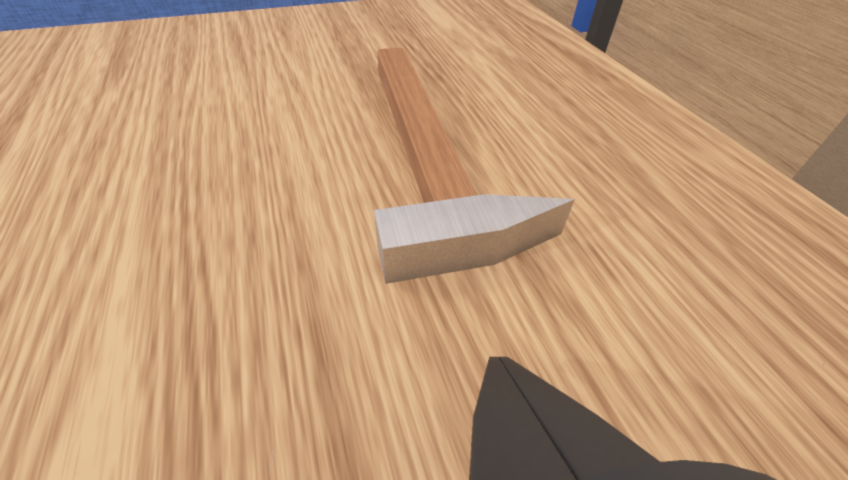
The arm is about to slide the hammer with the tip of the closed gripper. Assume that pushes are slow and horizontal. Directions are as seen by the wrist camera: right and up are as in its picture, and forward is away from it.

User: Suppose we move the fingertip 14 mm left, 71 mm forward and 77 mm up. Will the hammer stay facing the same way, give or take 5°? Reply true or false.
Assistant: true
